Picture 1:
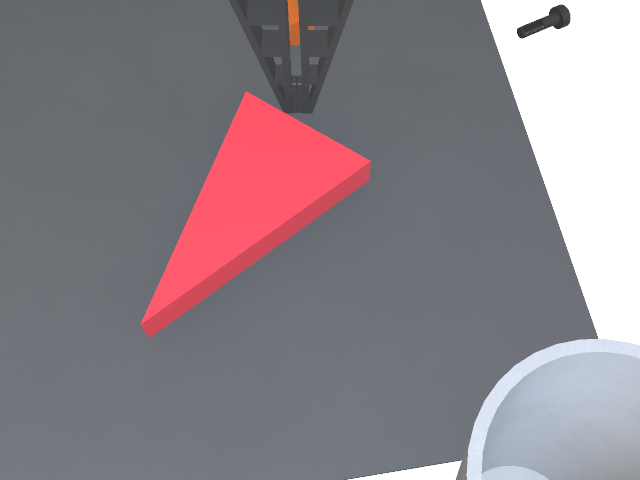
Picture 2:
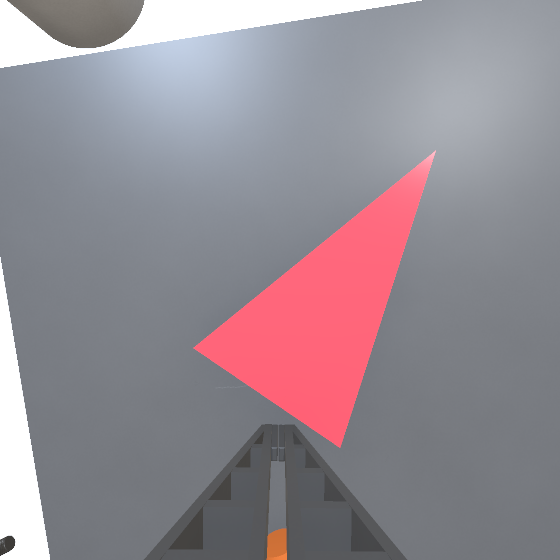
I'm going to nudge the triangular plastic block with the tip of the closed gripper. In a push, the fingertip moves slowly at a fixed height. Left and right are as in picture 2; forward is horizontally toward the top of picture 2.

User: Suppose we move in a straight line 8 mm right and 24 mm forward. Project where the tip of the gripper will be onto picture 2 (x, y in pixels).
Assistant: (297, 372)

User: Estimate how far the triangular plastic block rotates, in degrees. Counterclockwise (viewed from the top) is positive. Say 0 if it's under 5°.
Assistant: 0

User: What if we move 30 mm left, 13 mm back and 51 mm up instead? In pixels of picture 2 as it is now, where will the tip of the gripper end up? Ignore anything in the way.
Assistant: (170, 546)

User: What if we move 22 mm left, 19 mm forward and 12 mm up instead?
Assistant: (220, 393)
